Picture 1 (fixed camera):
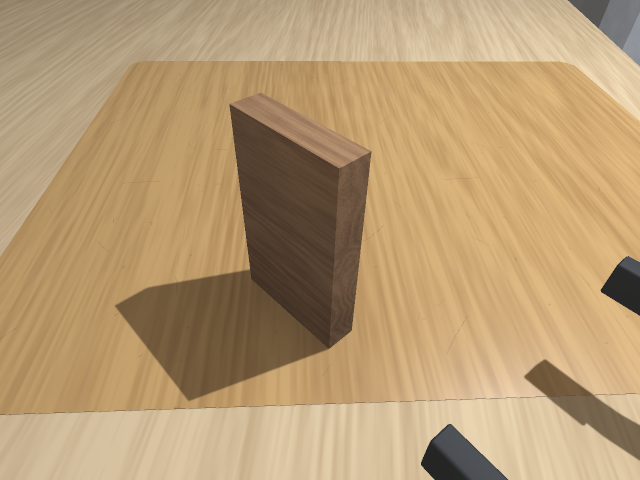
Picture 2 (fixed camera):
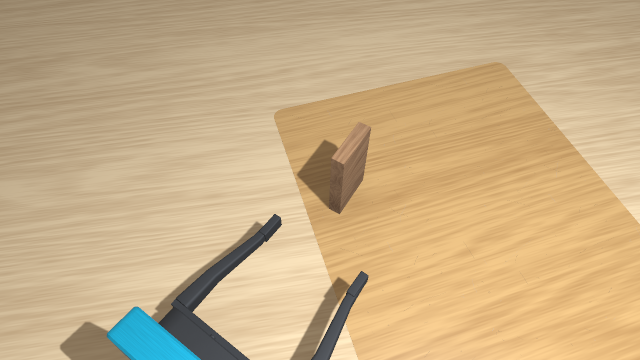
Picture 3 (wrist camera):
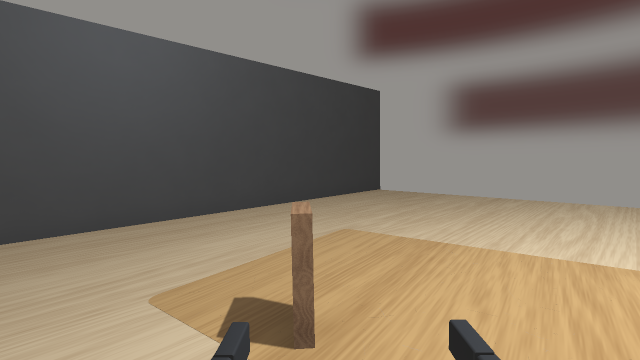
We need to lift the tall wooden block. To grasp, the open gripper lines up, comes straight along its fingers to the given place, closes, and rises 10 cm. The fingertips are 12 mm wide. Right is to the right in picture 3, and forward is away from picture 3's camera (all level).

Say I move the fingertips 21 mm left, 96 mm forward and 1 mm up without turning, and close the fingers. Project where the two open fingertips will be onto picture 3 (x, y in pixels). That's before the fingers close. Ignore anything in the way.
[250, 263] and [368, 262]

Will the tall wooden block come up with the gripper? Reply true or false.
true

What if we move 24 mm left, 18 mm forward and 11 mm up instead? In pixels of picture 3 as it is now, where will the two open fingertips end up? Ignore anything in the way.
[210, 296] and [387, 294]

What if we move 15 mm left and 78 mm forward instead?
[253, 274] and [381, 272]

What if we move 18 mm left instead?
[210, 337] and [408, 335]

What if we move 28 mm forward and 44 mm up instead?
[258, 228] and [428, 225]

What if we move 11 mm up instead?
[249, 313] and [448, 310]

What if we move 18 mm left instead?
[210, 337] and [408, 335]

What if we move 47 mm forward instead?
[267, 292] and [416, 290]
